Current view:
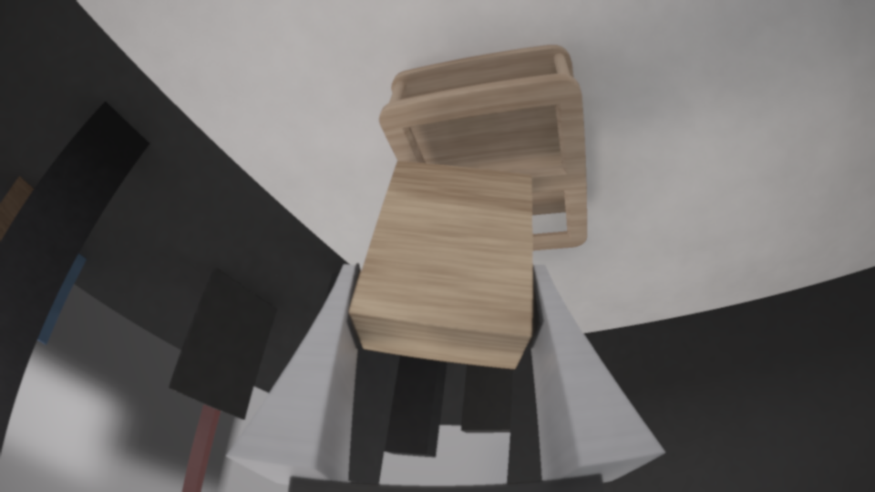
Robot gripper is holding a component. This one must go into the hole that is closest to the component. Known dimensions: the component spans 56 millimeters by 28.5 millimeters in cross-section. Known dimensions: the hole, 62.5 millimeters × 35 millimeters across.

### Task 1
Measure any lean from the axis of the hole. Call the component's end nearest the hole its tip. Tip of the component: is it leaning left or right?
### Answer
Right.
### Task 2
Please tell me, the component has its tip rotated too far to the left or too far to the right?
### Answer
Too far to the right.
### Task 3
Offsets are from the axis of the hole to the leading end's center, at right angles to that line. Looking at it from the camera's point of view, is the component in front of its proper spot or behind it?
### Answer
behind
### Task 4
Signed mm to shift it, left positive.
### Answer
-10.0 mm
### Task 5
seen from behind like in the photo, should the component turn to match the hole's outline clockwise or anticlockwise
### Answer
anticlockwise
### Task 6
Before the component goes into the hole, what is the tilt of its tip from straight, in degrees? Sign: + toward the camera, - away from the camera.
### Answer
-2°
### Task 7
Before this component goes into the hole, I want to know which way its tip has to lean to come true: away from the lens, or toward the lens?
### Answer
Toward the lens
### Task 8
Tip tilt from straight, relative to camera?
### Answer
2° away from the camera.
